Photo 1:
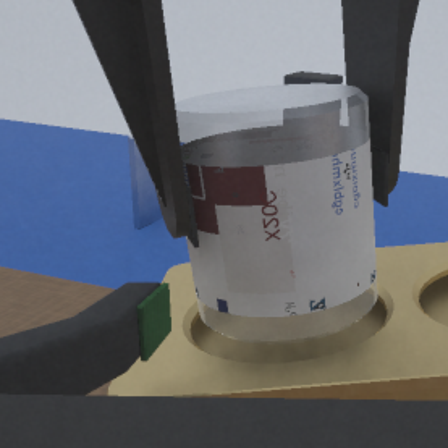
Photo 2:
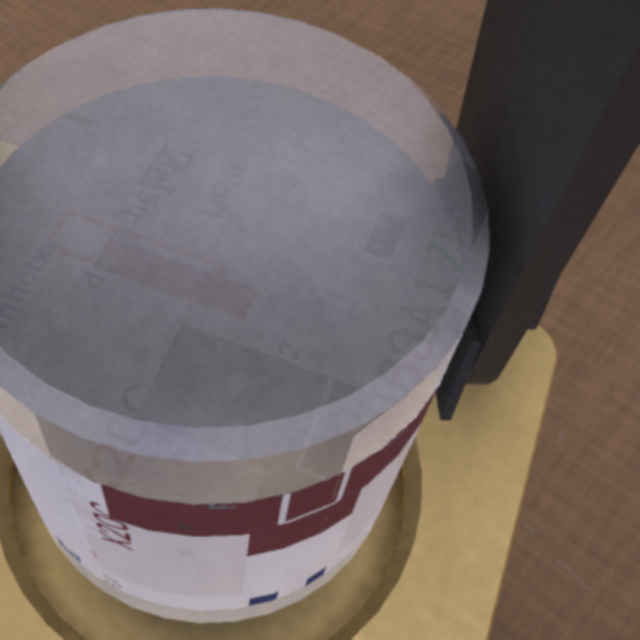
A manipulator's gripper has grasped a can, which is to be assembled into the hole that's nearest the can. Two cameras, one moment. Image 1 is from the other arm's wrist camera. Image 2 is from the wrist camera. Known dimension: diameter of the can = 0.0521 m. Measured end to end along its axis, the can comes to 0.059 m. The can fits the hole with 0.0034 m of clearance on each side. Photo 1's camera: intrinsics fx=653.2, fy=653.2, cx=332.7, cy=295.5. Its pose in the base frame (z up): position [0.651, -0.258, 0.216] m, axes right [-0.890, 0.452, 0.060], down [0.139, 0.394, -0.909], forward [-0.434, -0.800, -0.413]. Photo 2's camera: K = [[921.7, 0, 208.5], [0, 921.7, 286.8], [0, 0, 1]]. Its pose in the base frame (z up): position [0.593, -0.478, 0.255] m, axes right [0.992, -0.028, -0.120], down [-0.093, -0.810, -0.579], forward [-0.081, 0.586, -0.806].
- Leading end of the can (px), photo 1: (289, 304)
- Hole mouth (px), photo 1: (288, 309)
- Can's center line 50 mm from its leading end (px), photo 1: (270, 133)
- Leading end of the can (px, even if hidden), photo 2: (209, 441)
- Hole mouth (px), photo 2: (207, 462)
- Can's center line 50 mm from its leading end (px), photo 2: (208, 244)
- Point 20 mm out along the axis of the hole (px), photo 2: (206, 402)
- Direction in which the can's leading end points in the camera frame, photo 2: [0.00, 0.54, 0.84]
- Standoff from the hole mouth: 2 mm
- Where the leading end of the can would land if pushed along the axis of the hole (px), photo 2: (209, 447)
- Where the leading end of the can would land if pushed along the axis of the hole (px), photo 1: (290, 312)

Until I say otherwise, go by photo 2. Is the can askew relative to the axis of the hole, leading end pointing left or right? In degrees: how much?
Right, 0.1°

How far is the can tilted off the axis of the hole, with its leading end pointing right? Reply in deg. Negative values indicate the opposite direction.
0.1

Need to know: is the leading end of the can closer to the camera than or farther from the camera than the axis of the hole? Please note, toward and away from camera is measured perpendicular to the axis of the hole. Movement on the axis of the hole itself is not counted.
Farther

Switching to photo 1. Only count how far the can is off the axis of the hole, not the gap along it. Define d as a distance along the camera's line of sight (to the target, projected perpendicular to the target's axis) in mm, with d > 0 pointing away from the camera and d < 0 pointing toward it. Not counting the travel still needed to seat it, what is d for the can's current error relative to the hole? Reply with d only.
-2
